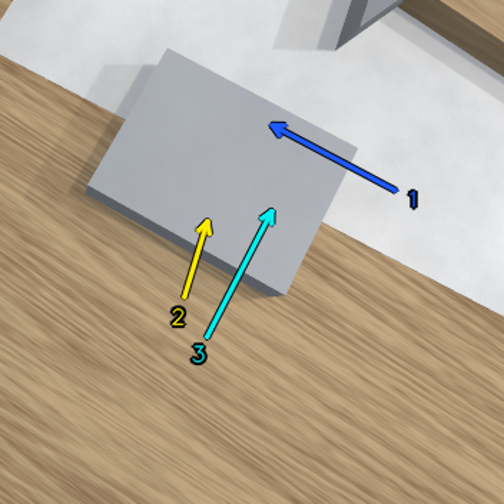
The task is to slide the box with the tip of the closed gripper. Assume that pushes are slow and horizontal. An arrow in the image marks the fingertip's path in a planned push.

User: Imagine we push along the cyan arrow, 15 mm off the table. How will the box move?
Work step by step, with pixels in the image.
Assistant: The push goes from (206, 337) to (271, 211).
In the image, it goes mostly up.
The center of mass is at (218, 171).
The push's line passes right of the center of mass.
Pushing up, right of the center of mass, turns it counterclockwise.
Answer: It slides, and turns counterclockwise by about 25° (seen from above).
